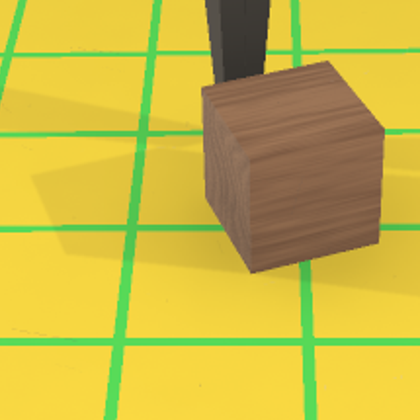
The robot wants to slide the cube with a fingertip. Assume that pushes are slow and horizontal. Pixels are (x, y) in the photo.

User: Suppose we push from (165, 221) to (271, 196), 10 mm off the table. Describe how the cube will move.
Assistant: It slides along with almost no turn.
